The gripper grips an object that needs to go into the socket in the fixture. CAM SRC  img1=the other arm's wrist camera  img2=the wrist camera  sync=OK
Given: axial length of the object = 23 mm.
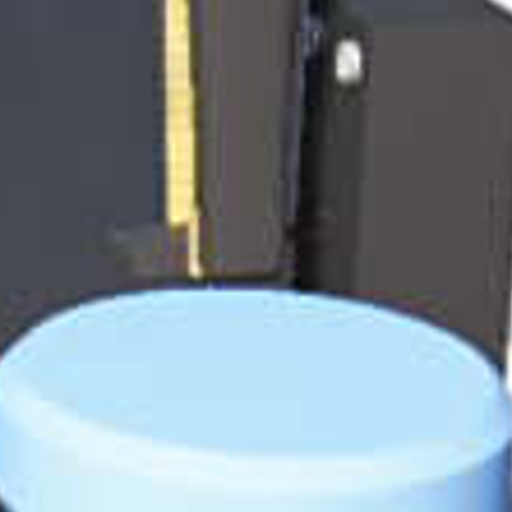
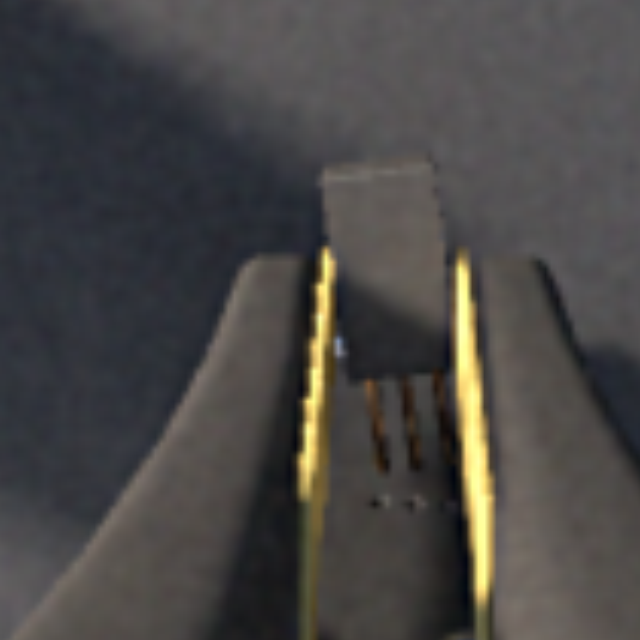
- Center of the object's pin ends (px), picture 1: [308, 230]
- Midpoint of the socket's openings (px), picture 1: [323, 210]
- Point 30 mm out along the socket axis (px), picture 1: [73, 216]
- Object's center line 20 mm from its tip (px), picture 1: [149, 250]
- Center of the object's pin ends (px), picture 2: [416, 467]
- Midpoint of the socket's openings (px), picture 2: [414, 504]
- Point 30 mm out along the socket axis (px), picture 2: [413, 113]
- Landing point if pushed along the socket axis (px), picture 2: [416, 487]
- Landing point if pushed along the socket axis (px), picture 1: [321, 230]

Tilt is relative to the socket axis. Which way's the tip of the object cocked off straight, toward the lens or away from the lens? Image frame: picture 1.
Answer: Away

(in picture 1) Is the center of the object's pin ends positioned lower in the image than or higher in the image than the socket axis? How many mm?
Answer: Lower, 2.3 mm

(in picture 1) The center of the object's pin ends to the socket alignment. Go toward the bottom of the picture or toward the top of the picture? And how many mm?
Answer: Up, 2.3 mm

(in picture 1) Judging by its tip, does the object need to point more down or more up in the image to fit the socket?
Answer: down

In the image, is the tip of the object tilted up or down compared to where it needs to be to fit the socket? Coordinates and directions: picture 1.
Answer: up

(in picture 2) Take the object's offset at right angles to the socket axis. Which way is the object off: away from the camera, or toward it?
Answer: away

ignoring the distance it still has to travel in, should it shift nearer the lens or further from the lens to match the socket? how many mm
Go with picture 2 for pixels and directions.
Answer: nearer the lens, 2.4 mm
